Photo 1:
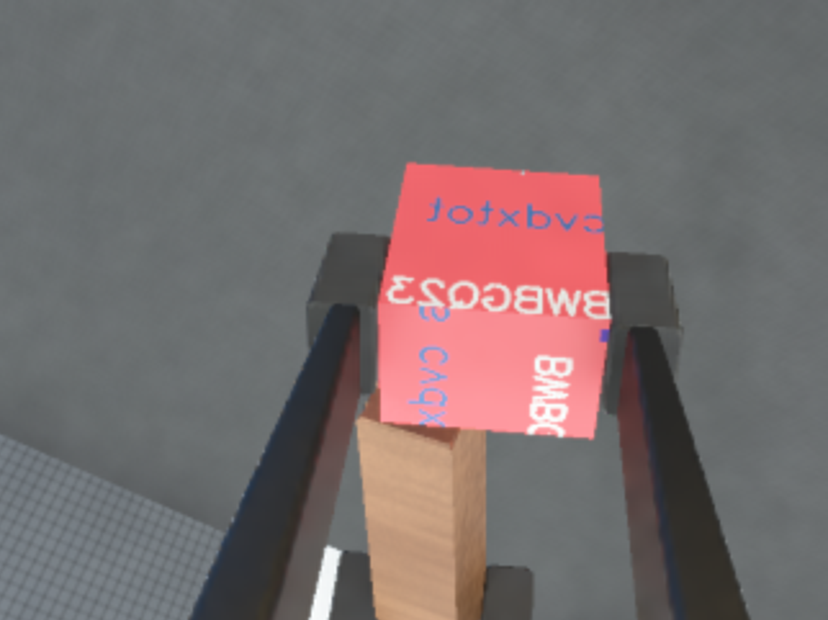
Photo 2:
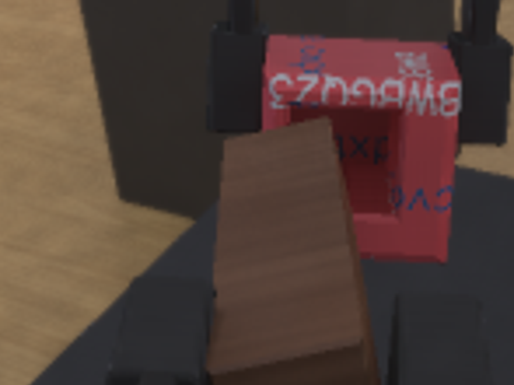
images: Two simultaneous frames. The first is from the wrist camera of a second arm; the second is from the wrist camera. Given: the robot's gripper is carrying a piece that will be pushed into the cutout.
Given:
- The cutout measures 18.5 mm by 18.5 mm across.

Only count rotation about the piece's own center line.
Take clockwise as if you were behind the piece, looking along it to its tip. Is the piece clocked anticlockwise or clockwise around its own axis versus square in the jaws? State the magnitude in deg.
16° anticlockwise
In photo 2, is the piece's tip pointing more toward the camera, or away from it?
away
